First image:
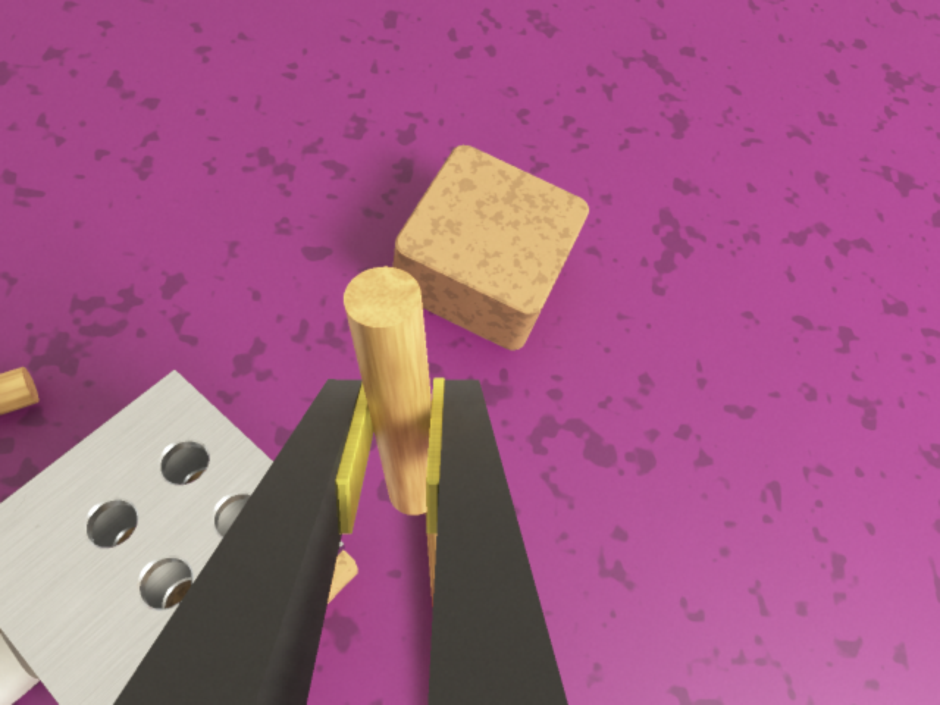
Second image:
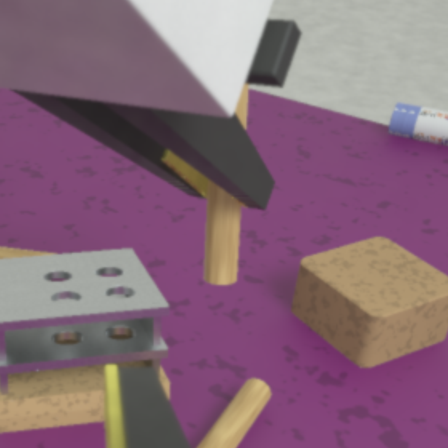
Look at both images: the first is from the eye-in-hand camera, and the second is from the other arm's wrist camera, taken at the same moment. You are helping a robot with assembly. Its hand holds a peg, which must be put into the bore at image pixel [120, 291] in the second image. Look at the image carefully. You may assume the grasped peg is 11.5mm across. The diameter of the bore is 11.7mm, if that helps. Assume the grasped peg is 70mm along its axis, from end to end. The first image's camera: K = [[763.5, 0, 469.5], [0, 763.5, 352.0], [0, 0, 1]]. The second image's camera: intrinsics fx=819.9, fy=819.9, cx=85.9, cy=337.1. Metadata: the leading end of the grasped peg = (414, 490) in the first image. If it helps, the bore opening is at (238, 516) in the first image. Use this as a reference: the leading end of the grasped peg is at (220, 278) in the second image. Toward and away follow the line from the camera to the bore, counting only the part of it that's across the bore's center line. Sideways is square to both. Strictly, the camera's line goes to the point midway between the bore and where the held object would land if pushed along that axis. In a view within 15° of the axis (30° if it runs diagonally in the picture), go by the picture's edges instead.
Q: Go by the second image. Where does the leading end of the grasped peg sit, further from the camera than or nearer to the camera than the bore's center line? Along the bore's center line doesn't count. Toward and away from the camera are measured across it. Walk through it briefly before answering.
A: The second image: tip at (220, 278), bore at (120, 291)
The first image: tip at (414, 490), bore at (238, 516)
Let g be the gap along the axis, d the offset away from the second image's camera, and s the offset to the right in the second image
s ≈ 36.3 mm
In the second image it looks 4.3 mm out along the axis: 0.92 g + 0.4 d - 0.02 s = 4.3
In the first image it looks -17.3 mm out along the axis: 0.43 g + 0.9 d - 0.1 s = -17.3
Solving: g = 15.2 mm, d = -22.5 mm
Final answer: Nearer

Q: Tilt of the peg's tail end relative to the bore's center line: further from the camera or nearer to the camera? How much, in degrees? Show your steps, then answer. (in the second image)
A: If it were straight, the peg would be seen about 67° from end-on
It's seen about 69° from end-on
Its tail end leans 69 - 67 = 2° further from the camera, so its tip points nearer to the camera
Final answer: Further, 2 degrees

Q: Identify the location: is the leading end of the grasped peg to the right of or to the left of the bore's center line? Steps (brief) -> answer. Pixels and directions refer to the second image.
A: Tip at (220, 278), bore at (120, 291)
Gap along the axis ≈ 15.6 mm
Pushed straight in, it lands at (217, 319)
Its miss has a component of 98.0 px to the right
Scale that way ≈ 2.7 px/mm
Offset = 98.0 / 2.7 = 36.3 mm
Final answer: Right
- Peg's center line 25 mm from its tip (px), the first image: (405, 438)
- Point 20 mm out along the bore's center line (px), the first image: (216, 483)
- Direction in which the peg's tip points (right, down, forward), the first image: [0.01, 0.56, 0.83]
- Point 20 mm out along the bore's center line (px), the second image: (120, 242)
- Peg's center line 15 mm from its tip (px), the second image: (222, 237)
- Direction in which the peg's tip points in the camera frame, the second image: [0.02, 0.91, 0.42]
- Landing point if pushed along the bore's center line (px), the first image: (417, 515)

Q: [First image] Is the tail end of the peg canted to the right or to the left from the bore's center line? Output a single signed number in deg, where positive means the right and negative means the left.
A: -1
